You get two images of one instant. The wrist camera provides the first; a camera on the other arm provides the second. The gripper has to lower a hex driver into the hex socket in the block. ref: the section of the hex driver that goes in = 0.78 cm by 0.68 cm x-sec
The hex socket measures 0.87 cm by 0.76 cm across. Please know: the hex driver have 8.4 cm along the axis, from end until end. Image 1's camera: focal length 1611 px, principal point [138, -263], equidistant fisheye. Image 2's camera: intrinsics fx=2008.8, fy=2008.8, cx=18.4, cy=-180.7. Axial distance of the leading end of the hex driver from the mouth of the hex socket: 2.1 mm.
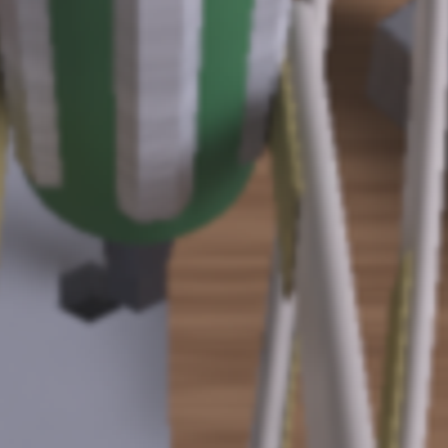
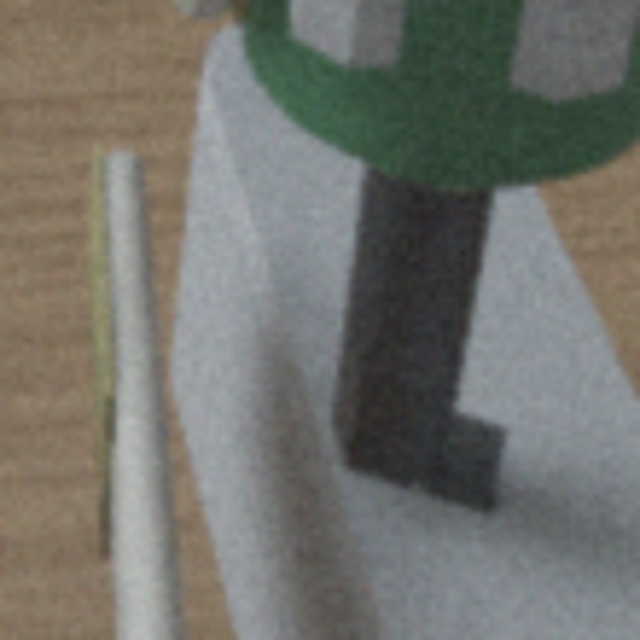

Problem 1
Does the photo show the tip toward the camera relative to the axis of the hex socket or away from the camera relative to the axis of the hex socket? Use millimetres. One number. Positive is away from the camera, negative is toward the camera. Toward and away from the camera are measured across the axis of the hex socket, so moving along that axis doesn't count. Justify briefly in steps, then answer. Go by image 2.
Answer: Image 2: tip at [387, 445], hex socket at [467, 460]
Image 1: tip at [138, 285], hex socket at [89, 292]
Let g be the gap along the axis, d the offset away from image 2's camera, and s the offset to the right in image 2
s ≈ -5.2 mm
In image 2 it looks -0.6 mm out along the axis: 0.64 g + 0.77 d + 0.02 s = -0.6
In image 1 it looks 0.3 mm out along the axis: 0.47 g - 0.74 d + 0.49 s = 0.3
Solving: g = 2.2 mm, d = -2.5 mm
=> -2.5
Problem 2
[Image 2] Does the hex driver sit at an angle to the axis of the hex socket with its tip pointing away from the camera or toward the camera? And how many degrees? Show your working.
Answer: If it were straight, the hex driver would be seen about 39° from end-on
It's seen about 41° from end-on
Its upper end leans 41 - 39 = 2° away from the camera, so its tip points toward the camera
=> 2 degrees toward
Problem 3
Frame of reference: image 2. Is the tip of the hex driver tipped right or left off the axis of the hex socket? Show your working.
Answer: Tip at [387, 445]
30 mm back along its center line: [442, 97]
If it were straight, that would be at [457, 110]
The difference has a component of 17.9 px left
At about 17.83 px/mm, that's 17.9 / 17.83 = 1.0 mm
Its upper end leans asin(1.0 / 30) = 2° that way, so its tip points right
=> right
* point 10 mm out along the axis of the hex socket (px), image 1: [85, 251]
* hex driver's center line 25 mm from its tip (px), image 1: [138, 181]
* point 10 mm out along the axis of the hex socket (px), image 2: [491, 360]
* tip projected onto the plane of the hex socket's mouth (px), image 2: [383, 465]
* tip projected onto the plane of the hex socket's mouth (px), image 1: [138, 294]
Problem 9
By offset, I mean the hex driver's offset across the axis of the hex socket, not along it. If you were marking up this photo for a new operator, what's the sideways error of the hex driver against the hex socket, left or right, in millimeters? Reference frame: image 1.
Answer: Right, 5.7 mm
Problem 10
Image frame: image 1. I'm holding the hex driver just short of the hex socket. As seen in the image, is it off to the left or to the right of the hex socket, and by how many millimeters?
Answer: To the right, 5.7 mm
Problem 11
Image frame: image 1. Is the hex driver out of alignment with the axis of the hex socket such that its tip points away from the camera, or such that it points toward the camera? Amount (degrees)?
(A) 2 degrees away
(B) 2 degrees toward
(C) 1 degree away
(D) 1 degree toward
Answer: A
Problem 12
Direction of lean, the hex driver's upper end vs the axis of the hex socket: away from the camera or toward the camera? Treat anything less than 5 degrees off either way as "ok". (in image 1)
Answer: ok
